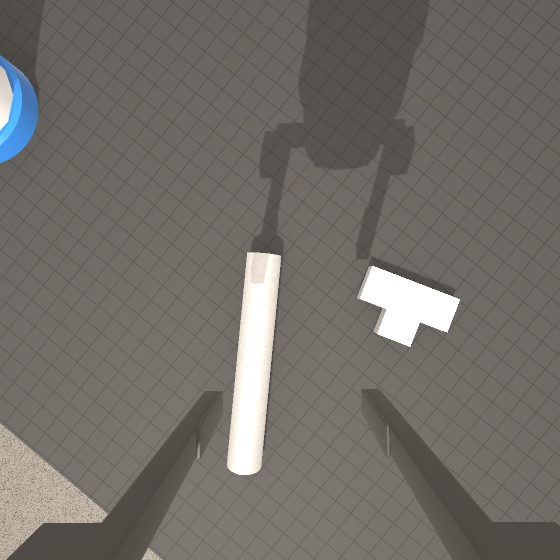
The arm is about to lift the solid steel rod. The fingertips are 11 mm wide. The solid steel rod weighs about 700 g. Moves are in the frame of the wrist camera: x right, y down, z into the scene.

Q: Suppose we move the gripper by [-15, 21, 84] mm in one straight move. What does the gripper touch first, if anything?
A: Nothing
